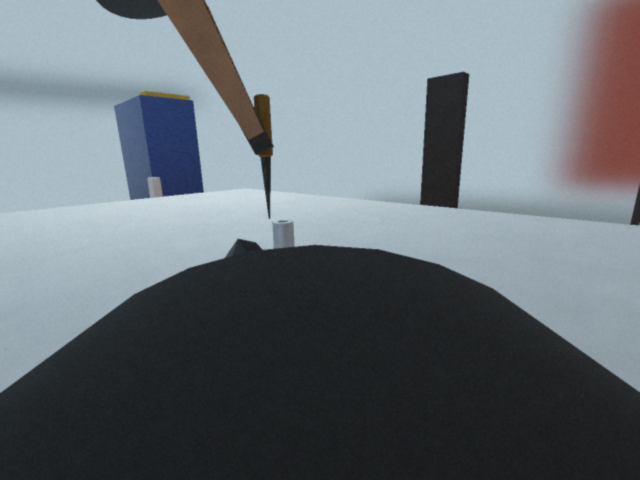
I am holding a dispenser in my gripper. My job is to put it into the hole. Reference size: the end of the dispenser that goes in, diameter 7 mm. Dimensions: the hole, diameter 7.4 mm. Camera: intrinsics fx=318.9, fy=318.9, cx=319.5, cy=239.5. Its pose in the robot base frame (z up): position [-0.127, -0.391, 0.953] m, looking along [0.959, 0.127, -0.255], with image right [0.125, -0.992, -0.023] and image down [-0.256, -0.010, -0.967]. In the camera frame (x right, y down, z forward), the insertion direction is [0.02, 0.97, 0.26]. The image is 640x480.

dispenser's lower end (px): [269, 218]
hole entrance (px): [282, 221]
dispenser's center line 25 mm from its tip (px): [267, 181]
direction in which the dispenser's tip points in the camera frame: [0.02, 0.97, 0.26]
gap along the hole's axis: 2 mm
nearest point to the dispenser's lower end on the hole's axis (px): [282, 218]
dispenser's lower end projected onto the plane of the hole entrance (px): [269, 221]
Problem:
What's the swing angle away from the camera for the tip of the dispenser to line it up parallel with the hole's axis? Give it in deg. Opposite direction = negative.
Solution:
0
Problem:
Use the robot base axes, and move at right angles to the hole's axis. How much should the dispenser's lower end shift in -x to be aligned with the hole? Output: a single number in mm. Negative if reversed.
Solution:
-1
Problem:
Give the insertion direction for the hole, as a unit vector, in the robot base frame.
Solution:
[0.00, 0.00, -1.00]
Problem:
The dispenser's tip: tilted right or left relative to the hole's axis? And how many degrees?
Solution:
0 deg
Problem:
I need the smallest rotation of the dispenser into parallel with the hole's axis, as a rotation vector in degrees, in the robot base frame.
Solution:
[0, 0, 0]
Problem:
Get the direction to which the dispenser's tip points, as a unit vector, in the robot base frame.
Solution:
[0.00, 0.00, -1.00]
